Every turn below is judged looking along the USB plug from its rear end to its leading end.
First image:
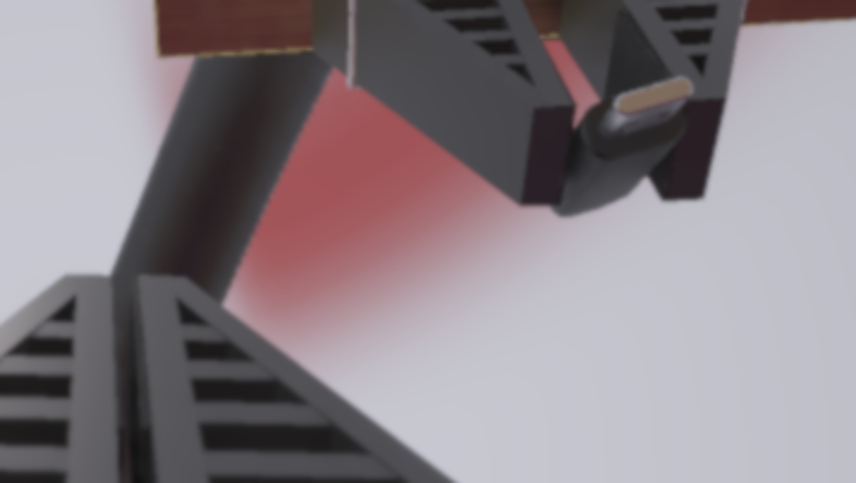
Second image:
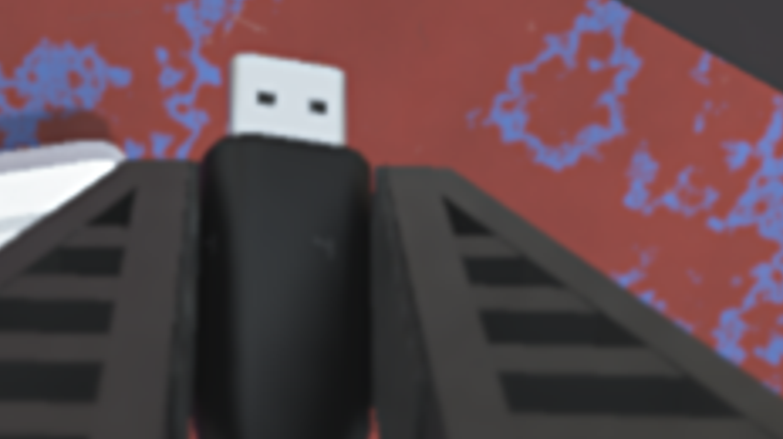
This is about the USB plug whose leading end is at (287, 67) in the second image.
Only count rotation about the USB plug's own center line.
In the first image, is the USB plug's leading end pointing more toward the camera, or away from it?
toward

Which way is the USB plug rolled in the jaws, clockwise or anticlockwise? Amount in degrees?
clockwise, 15 degrees

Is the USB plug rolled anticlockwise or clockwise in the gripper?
clockwise
